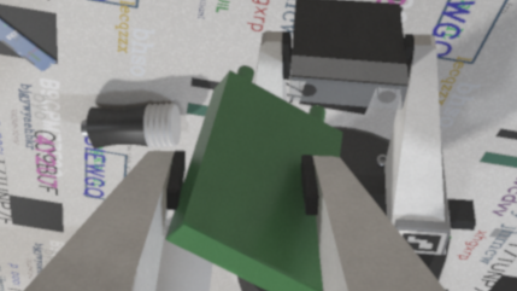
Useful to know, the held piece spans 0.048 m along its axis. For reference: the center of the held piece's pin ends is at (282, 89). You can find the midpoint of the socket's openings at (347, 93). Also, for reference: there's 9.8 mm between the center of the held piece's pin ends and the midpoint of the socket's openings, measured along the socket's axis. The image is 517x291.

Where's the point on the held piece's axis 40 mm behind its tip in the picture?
(251, 232)
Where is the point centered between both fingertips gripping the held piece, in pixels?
(243, 161)
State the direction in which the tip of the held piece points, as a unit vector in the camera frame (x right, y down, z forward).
[0.22, -0.65, 0.72]
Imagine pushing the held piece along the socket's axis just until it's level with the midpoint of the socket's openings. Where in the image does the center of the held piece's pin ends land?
(284, 61)
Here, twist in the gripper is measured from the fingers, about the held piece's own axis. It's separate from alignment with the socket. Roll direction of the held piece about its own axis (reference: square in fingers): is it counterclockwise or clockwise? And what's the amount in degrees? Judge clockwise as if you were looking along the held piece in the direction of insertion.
clockwise, 28°
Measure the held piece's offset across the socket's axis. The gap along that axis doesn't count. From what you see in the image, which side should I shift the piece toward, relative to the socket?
The right
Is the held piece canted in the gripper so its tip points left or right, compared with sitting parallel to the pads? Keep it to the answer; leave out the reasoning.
right
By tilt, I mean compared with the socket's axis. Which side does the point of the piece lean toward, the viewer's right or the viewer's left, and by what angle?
The viewer's right, 6°
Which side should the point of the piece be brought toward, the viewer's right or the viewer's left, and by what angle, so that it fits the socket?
The viewer's left, 6°
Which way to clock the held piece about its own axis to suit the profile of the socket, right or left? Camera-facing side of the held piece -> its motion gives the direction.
left
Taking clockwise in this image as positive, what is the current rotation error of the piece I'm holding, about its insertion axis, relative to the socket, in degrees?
+28°
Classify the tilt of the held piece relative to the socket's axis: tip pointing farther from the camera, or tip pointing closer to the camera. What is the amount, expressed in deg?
farther, 1°
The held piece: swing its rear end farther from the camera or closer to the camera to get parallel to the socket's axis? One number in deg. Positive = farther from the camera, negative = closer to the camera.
1
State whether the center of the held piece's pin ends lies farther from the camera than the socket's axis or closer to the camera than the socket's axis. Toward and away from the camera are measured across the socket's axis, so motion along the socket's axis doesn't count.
closer
